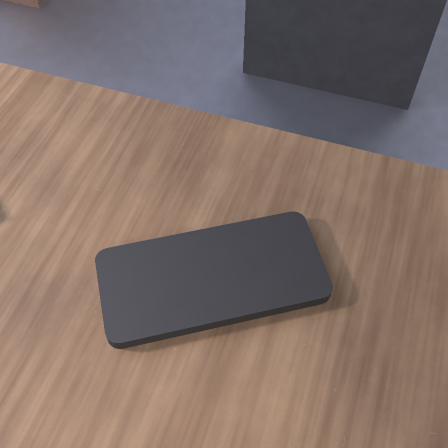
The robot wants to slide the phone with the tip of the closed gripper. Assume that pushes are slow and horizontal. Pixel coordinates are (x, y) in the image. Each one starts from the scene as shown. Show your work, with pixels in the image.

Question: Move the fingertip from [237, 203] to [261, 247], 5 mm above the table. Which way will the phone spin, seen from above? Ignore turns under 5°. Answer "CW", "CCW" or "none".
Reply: Center of mass: [212, 275]
Looking along the push, its line passes 41 mm left of the center of mass.
Pushing on the left turns it clockwise.
Answer: CW

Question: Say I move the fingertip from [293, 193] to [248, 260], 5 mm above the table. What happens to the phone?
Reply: Center of mass: [212, 275]
Looking along the push, its line passes 16 mm left of the center of mass.
Pushing on the left turns it clockwise.
Answer: It slides, and turns clockwise by about 25° (seen from above).

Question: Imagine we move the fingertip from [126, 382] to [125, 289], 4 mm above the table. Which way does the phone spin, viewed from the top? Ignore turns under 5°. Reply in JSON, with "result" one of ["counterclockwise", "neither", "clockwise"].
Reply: Center of mass: [212, 275]
Looking along the push, its line passes 61 mm left of the center of mass.
Pushing on the left turns it clockwise.
Answer: {"result": "clockwise"}

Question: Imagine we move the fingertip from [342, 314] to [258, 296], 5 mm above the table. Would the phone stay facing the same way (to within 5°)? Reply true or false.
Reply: Center of mass: [212, 275]
Looking along the push, its line passes 9 mm left of the center of mass.
The fingertip meets that side 63° from head-on, so it slides along it, and the force ends up right of the center of mass.
That turns it counterclockwise.
Answer: false

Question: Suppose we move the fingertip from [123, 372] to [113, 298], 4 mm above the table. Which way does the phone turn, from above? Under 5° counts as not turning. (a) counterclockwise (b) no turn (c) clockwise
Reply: Center of mass: [212, 275]
Looking along the push, its line passes 70 mm left of the center of mass.
Pushing on the left turns it clockwise.
Answer: c

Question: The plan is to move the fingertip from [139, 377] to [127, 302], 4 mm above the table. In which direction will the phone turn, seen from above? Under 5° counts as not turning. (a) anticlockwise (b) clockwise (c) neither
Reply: Center of mass: [212, 275]
Looking along the push, its line passes 61 mm left of the center of mass.
Pushing on the left turns it clockwise.
Answer: b
